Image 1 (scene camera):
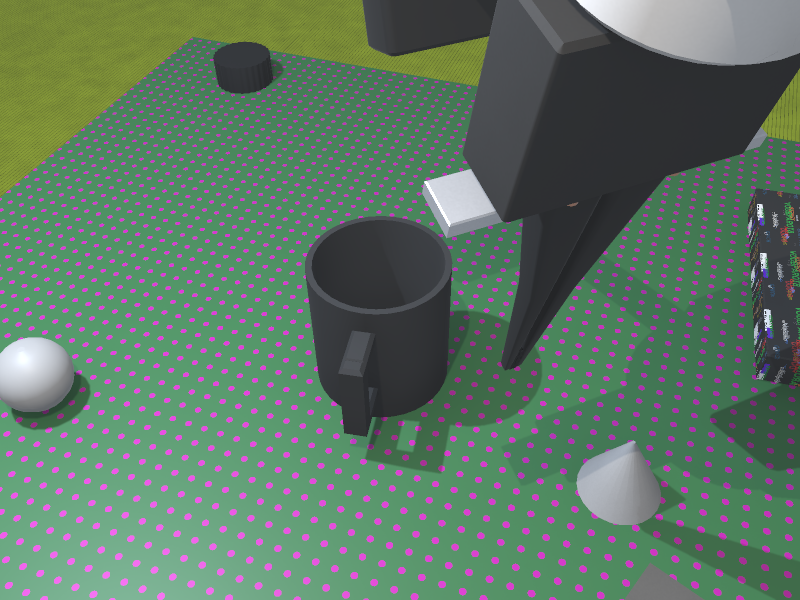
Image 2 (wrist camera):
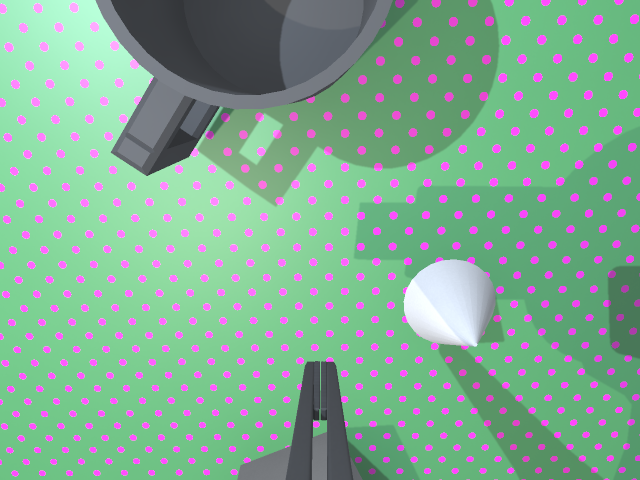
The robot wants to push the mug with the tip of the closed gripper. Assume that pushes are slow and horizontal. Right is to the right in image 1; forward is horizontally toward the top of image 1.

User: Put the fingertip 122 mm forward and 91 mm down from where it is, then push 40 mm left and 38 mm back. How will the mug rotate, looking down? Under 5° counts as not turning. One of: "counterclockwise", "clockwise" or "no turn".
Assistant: clockwise
